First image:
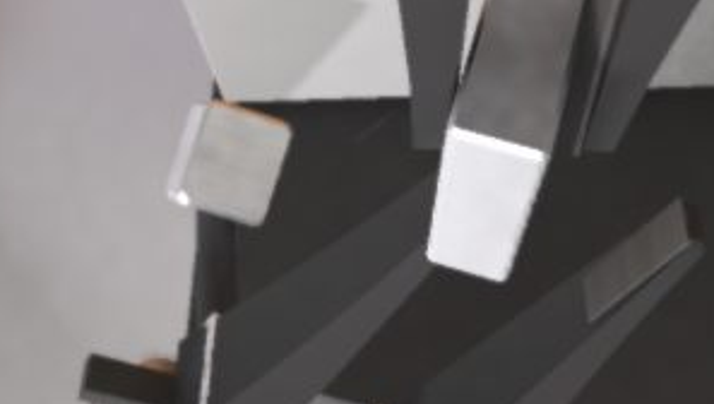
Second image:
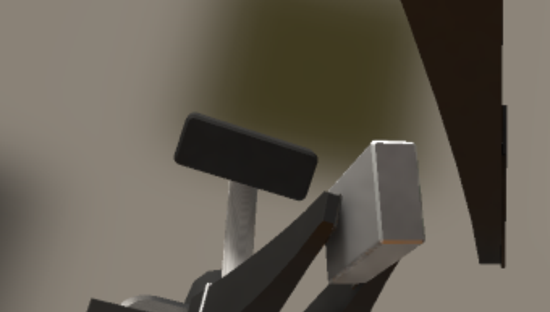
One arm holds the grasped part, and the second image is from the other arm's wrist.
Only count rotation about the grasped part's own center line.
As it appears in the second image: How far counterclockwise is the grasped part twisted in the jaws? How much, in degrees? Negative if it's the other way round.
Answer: 16

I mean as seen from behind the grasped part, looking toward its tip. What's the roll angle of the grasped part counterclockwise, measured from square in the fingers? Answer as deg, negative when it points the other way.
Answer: -16

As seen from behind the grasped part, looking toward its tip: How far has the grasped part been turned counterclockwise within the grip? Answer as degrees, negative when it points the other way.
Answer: -16

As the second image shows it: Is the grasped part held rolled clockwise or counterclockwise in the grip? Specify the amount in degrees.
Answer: Counterclockwise, 16 degrees
